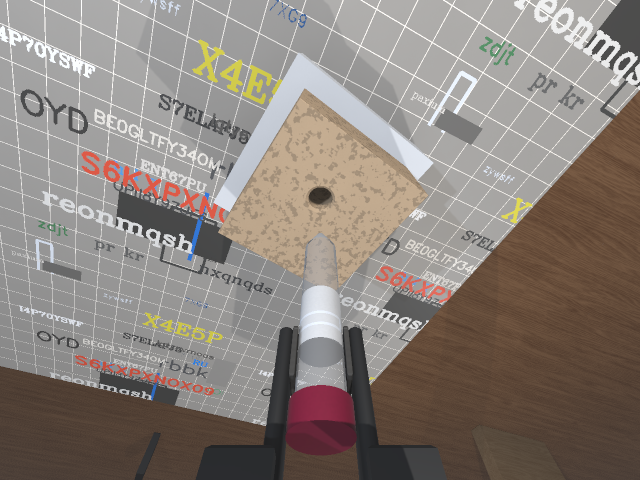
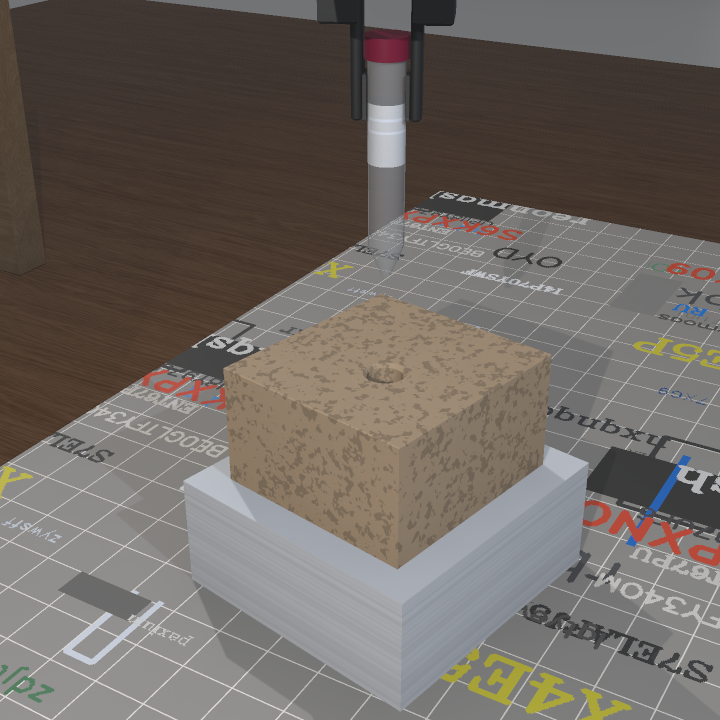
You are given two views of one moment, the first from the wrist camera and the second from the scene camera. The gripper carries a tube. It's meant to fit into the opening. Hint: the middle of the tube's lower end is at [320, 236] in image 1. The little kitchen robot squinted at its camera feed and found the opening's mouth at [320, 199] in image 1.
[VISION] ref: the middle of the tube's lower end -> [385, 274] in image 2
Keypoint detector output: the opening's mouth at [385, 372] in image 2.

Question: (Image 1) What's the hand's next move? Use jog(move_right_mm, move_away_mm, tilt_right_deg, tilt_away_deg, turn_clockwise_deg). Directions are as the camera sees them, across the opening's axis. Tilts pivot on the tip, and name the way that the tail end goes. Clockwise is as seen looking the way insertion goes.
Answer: jog(0.0, -0.3, 0, 0, 0)
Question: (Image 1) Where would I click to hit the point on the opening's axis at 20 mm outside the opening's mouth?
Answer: [320, 213]
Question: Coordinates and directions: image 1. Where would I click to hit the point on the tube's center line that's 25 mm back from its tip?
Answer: [320, 265]
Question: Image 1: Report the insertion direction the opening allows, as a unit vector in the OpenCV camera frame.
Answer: [0.00, -0.53, 0.85]
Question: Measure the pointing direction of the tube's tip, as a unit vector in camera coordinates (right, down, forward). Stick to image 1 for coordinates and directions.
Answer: [0.00, -0.53, 0.85]
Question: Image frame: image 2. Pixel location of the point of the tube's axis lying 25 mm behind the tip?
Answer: [386, 215]
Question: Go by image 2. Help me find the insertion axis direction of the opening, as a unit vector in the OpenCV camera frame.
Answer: [0.01, 0.89, 0.46]
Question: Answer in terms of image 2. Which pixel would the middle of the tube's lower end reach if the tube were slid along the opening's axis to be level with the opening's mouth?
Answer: [385, 372]
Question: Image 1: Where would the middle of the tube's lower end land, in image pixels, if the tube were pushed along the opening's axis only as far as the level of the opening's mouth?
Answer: [320, 200]
